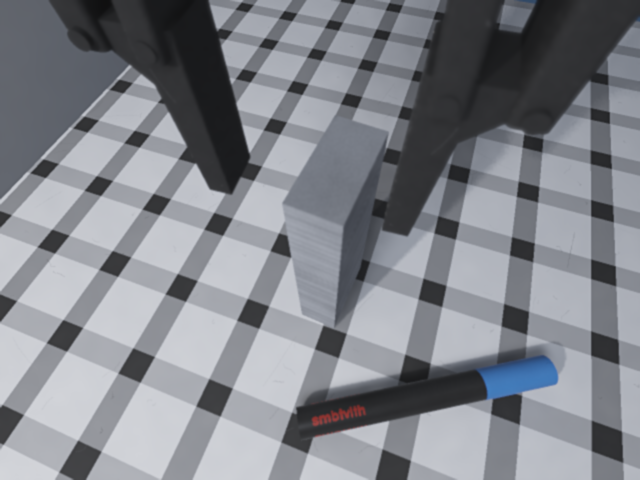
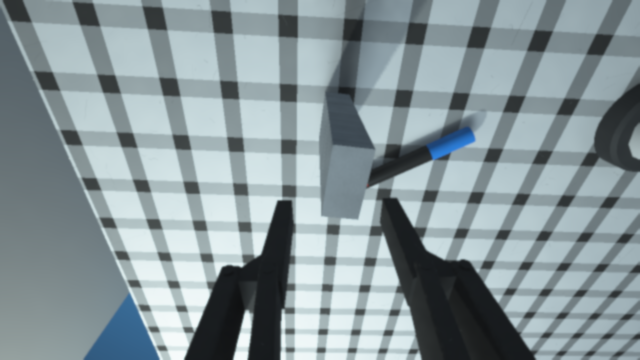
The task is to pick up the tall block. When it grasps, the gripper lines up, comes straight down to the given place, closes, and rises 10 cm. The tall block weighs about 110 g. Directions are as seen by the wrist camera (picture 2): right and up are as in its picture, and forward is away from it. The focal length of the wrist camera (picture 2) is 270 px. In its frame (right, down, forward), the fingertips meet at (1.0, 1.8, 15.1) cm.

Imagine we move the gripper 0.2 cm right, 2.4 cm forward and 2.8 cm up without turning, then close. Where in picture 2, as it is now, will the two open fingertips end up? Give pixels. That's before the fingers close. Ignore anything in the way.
(300, 164) and (375, 163)

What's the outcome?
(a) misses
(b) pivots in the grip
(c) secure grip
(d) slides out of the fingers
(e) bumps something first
c

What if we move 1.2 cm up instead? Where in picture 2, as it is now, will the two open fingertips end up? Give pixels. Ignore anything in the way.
(293, 190) and (380, 188)

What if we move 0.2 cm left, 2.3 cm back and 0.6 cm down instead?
(283, 230) and (387, 227)

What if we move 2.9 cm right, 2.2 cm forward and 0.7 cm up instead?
(342, 196) and (419, 195)

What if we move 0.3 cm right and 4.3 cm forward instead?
(303, 205) and (372, 203)

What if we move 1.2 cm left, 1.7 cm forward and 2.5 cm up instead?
(277, 168) and (356, 166)

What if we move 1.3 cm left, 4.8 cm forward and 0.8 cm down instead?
(281, 215) and (348, 214)

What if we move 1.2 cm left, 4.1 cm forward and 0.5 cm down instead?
(282, 212) and (351, 210)

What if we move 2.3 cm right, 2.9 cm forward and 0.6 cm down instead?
(331, 216) and (405, 214)
